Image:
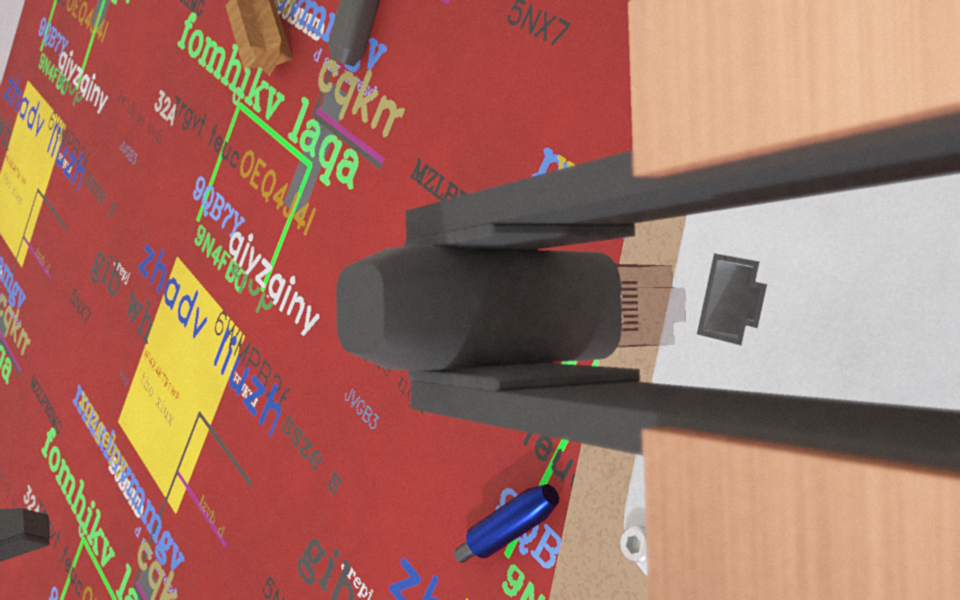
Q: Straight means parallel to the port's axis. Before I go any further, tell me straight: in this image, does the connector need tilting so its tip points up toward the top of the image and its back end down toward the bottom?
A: No
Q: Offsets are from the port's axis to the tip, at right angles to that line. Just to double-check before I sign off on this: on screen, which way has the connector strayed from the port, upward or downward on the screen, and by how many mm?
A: Downward, 3 mm
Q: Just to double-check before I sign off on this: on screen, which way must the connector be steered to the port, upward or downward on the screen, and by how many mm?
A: Upward, 3 mm
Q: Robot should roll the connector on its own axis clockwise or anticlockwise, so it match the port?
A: clockwise
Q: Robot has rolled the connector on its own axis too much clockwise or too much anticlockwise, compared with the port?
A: anticlockwise
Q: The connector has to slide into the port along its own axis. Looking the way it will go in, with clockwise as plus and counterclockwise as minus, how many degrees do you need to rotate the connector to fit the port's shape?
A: +12.0°
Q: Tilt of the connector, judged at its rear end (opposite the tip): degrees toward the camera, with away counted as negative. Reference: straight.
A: -3.0°
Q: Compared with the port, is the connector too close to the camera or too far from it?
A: Too close
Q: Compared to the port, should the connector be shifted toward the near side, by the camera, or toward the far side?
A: Toward the far side, 2 mm.
